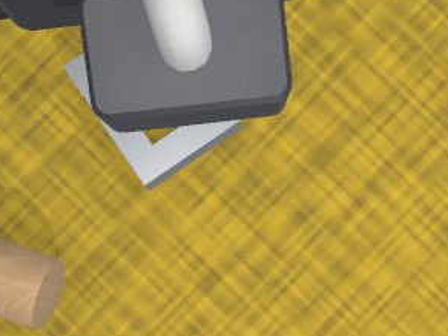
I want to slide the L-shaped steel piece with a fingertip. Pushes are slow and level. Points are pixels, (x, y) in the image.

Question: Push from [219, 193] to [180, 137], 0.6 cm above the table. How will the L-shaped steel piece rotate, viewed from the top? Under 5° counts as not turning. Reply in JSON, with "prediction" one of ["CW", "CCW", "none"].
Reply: {"prediction": "CCW"}
